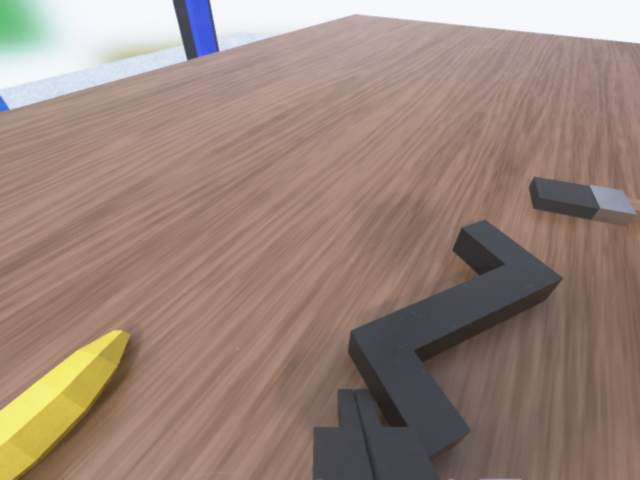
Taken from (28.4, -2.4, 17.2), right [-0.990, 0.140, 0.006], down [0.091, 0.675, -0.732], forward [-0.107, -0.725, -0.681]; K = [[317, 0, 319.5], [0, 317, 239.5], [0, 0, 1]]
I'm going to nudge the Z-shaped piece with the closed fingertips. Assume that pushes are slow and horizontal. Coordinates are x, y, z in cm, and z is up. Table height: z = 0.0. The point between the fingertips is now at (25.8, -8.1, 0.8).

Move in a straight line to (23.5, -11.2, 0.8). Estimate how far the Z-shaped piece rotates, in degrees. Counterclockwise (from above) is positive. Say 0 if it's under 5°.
-9

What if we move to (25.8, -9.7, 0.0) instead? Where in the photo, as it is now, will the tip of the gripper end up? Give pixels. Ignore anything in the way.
(345, 375)

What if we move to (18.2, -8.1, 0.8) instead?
(498, 378)

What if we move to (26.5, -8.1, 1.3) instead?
(340, 397)

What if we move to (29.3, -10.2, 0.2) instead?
(280, 372)

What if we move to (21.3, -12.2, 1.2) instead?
(413, 314)
